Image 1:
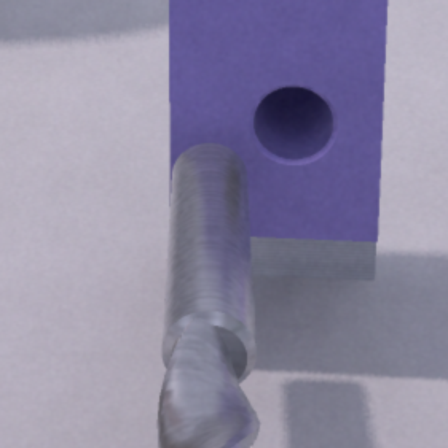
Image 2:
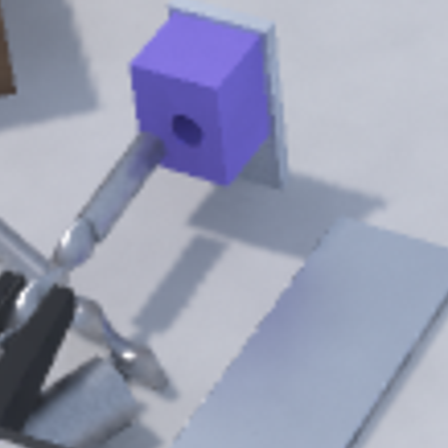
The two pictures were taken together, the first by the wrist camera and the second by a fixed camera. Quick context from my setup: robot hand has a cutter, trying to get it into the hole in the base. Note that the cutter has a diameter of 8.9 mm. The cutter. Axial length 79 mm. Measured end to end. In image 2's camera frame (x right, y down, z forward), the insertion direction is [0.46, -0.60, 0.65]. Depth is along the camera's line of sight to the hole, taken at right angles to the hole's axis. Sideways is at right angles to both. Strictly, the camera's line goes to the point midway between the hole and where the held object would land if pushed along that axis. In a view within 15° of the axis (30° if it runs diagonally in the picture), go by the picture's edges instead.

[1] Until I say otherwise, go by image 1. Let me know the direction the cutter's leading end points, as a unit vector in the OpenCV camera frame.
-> [0.04, -0.28, 0.96]

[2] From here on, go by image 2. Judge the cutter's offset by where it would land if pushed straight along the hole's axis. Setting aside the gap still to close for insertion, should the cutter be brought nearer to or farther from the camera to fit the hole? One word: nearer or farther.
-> nearer

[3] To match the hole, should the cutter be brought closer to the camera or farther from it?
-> Closer

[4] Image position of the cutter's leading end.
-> (152, 143)

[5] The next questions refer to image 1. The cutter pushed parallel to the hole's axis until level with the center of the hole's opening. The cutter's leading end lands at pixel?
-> (210, 167)

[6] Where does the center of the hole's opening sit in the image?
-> (293, 125)

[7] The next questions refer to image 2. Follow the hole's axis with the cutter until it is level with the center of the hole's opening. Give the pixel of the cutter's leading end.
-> (155, 139)

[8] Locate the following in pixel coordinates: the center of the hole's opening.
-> (186, 131)

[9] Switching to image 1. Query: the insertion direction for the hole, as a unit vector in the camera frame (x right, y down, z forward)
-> [0.09, -0.26, 0.96]

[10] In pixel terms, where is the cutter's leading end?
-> (209, 173)

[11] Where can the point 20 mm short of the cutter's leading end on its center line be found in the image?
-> (209, 266)

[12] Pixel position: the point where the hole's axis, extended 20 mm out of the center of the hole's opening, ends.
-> (294, 208)

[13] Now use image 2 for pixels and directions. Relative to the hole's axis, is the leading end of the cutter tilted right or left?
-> Left

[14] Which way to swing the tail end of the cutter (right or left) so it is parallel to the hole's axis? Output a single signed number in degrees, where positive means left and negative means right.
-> 3

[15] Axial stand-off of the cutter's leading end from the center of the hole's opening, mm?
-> 1.5 mm

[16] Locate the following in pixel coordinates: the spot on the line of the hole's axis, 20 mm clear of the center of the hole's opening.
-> (146, 180)

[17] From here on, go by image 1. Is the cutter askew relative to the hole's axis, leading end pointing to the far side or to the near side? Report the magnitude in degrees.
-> 1 degree to the near side
